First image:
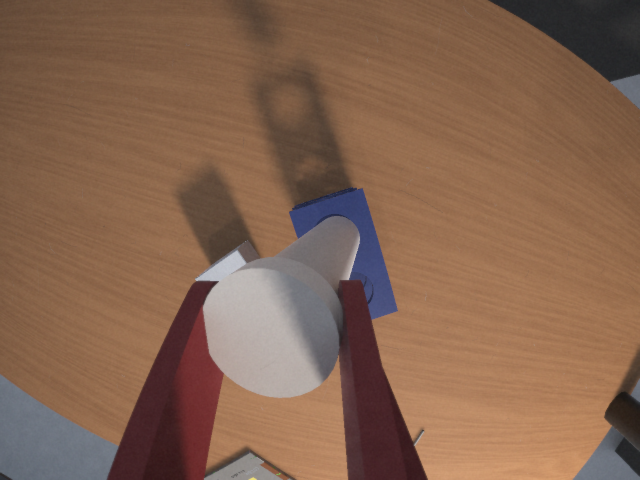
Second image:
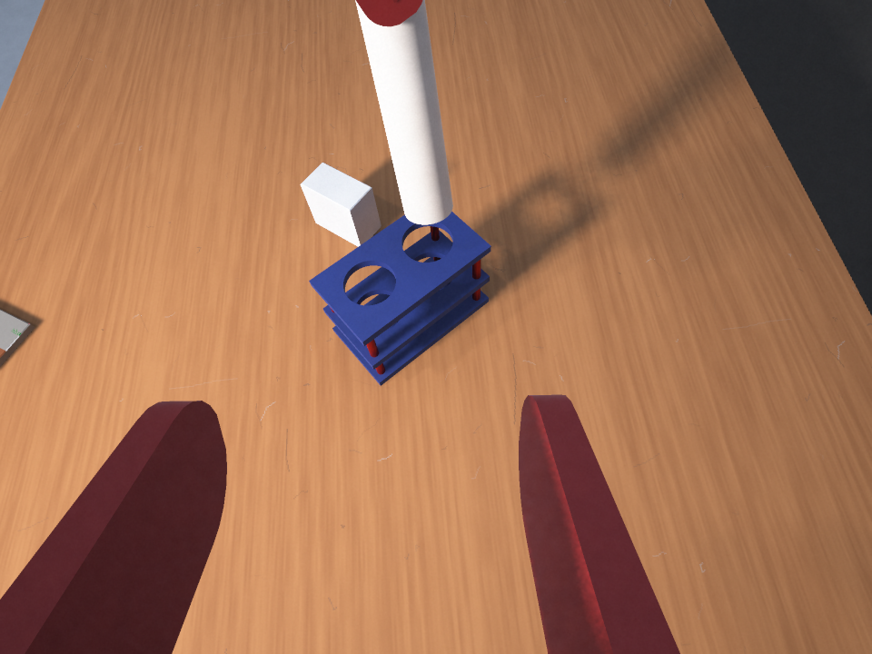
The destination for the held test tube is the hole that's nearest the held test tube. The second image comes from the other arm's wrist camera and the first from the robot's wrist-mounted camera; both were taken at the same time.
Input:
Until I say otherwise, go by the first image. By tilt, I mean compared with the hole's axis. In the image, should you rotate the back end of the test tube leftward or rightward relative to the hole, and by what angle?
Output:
Rightward, 11°
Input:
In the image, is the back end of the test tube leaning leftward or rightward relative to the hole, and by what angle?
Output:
Leftward, 11°
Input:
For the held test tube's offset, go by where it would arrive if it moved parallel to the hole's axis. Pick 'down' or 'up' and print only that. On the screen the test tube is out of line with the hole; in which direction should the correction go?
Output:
down
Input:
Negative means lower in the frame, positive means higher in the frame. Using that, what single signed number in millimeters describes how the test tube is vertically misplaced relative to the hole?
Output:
+2.9 mm
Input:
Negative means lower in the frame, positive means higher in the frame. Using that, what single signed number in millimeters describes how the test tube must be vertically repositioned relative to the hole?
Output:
-2.9 mm
